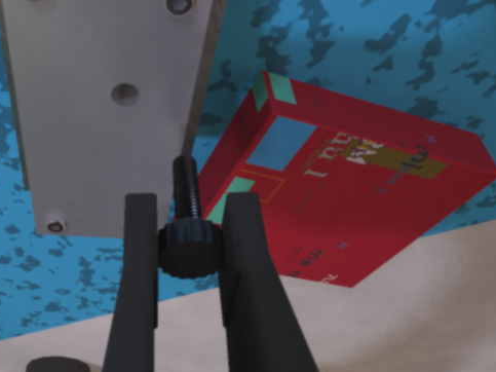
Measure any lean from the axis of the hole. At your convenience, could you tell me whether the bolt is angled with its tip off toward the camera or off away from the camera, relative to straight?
Away
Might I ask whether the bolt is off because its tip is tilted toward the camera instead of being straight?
No
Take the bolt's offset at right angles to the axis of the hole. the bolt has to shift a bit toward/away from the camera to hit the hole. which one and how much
toward, 11.5 mm
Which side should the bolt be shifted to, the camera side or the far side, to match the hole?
The camera side, 11.5 mm.
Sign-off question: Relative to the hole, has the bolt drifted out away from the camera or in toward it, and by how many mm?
Out away from the camera, 11.5 mm
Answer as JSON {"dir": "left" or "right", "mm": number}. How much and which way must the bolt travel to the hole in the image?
{"dir": "left", "mm": 11.4}
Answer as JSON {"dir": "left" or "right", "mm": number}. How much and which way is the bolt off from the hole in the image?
{"dir": "right", "mm": 11.4}
